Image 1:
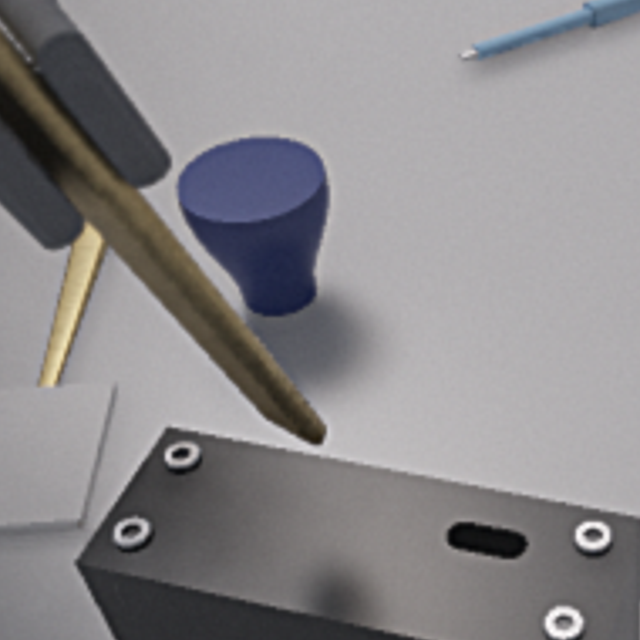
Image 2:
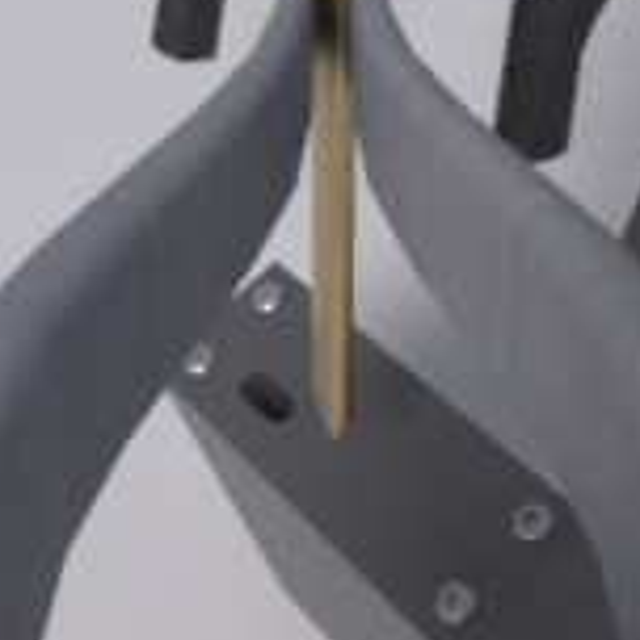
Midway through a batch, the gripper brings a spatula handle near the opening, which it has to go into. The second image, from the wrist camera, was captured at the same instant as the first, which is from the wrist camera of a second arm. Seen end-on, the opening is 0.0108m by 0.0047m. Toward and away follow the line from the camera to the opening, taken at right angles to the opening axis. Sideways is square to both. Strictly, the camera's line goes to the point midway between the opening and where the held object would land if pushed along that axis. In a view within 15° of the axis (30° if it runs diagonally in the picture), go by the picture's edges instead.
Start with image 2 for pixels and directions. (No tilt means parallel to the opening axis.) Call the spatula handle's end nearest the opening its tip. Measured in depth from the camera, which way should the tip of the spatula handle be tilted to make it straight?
Away from the camera
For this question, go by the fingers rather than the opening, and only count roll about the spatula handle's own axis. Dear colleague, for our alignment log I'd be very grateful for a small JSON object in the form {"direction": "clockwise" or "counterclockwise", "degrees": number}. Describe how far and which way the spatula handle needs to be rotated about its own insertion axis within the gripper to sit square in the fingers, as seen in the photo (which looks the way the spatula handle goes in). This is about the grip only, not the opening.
{"direction": "clockwise", "degrees": 20}
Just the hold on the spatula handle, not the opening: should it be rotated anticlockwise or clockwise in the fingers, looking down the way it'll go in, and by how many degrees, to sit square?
Clockwise, 20°
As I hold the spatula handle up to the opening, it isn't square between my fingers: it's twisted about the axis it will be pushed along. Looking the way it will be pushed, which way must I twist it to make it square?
Clockwise
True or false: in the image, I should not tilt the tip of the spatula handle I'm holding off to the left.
True
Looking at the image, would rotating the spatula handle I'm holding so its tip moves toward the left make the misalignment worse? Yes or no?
Yes
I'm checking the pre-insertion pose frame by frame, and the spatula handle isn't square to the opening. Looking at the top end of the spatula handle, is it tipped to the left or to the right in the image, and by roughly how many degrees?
To the right, about 21°
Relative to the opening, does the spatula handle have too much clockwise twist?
Yes.
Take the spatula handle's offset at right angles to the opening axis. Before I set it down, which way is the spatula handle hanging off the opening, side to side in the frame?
Right
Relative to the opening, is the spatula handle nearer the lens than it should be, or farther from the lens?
Nearer
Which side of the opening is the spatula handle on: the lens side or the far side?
the lens side
